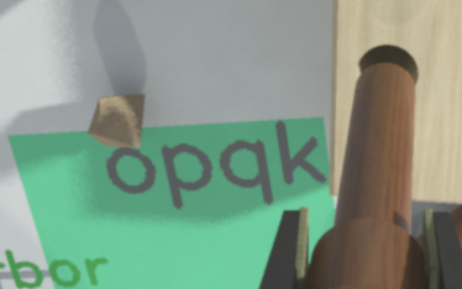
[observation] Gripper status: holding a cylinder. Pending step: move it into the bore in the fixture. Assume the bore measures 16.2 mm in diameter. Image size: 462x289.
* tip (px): (385, 90)
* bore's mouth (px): (387, 73)
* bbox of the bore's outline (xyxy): [356, 44, 418, 101]
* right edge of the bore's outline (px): (418, 76)
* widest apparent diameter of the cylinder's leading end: 61 px
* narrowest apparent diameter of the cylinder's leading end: 54 px
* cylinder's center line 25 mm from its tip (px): (380, 139)
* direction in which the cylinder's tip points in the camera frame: [0.05, -0.53, 0.85]
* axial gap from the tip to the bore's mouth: 10.9 mm
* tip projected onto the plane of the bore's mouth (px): (387, 73)
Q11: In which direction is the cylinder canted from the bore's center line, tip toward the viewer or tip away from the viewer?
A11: toward
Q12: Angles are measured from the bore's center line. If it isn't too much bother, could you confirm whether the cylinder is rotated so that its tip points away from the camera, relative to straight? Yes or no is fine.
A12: No
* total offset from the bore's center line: 0.1 mm
